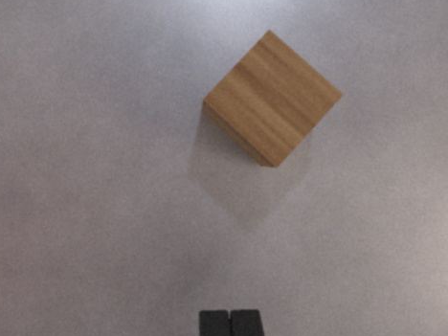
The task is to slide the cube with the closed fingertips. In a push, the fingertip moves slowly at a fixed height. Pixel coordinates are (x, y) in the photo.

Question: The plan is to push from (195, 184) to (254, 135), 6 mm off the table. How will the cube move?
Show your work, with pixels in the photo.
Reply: In the photo, it goes mostly right.
The center of mass is at (264, 103). Projected to the push's height, it's at (259, 107).
The push's line passes below the center of mass.
Pushing right, below the center of mass, turns it counterclockwise.
Answer: It slides, and turns counterclockwise by about 25° (seen from above).
